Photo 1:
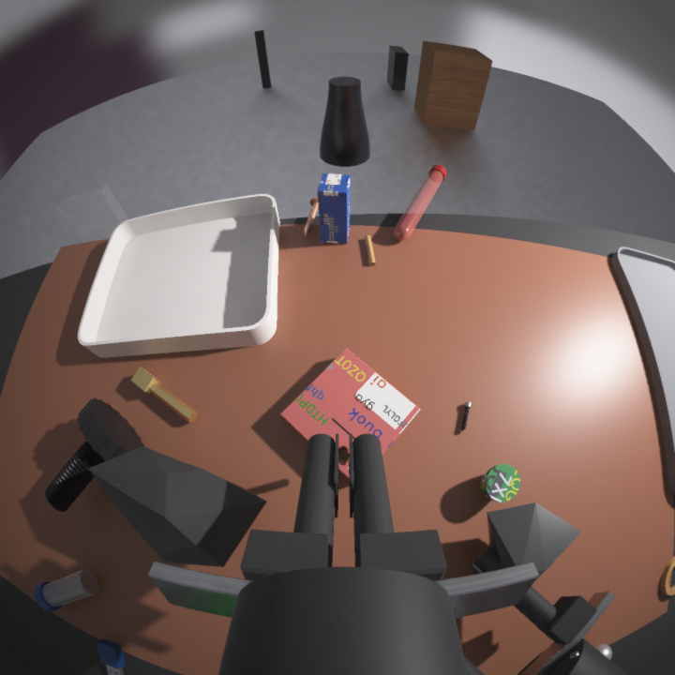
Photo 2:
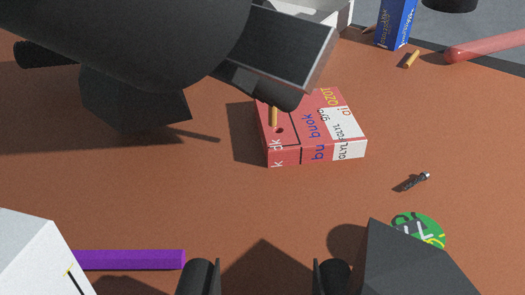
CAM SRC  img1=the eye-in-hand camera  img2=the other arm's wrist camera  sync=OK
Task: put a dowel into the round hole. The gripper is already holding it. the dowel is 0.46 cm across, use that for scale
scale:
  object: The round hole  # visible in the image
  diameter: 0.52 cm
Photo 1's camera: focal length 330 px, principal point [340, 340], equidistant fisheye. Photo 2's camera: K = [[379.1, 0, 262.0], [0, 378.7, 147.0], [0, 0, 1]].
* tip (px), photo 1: [343, 461]
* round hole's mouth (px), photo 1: [342, 450]
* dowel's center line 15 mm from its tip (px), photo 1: [343, 458]
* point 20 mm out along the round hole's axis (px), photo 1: [342, 446]
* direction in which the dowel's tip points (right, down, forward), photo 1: [0.00, 0.44, 0.90]
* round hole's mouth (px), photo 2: [278, 129]
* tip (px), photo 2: [272, 124]
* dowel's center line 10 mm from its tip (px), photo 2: [272, 109]
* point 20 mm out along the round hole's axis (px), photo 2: [278, 100]
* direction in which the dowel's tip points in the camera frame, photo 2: [0.00, 0.75, 0.66]
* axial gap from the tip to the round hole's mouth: 8.2 mm
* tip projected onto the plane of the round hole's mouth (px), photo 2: [272, 135]
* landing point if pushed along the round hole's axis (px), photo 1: [343, 462]

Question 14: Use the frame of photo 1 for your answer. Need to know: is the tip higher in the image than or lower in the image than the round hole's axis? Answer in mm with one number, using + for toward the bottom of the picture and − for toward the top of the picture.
6.4

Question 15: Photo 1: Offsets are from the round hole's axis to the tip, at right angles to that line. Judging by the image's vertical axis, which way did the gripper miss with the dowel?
Down

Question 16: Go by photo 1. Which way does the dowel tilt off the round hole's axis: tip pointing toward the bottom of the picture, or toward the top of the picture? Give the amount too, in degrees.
0°
